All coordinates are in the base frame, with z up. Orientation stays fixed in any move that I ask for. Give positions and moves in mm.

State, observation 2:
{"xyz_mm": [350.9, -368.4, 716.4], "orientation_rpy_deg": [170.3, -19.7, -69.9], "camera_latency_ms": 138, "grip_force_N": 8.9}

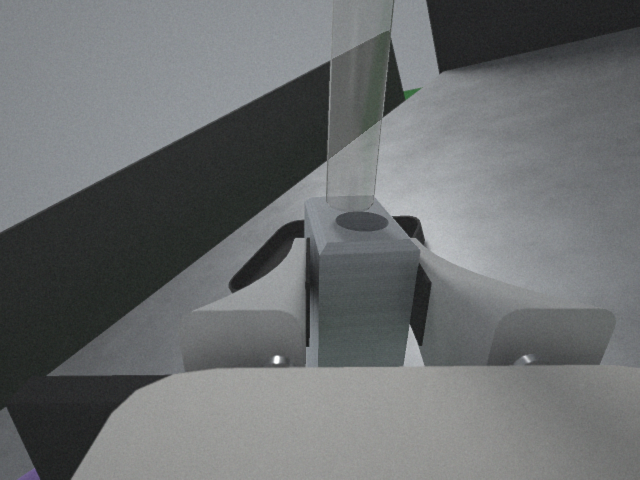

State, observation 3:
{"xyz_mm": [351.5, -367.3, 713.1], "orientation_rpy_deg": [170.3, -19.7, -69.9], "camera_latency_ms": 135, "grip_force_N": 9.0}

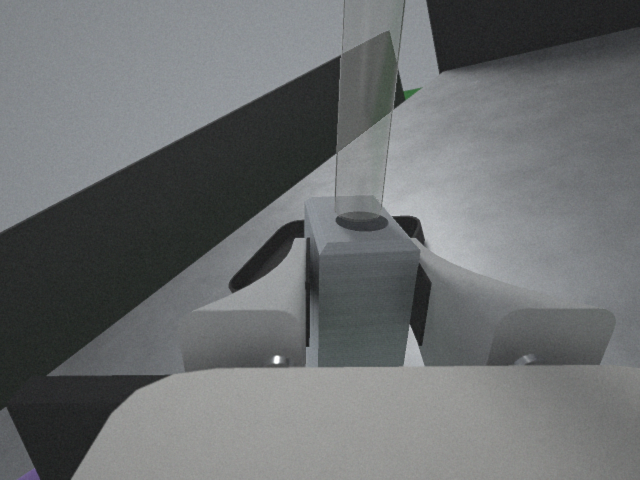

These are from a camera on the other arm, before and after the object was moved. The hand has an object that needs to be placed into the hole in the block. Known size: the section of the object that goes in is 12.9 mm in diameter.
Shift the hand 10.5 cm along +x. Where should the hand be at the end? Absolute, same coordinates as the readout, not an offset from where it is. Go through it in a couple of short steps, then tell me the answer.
Now at [351.5, -367.3, 713.1]
Move by [105.0, 0.0, 0.0]
x: 351.5 + 105.0 = 456.5
y: -367.3 + 0.0 = -367.3
z: 713.1 + 0.0 = 713.1
Answer: [456.5, -367.3, 713.1]
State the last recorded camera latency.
135 ms
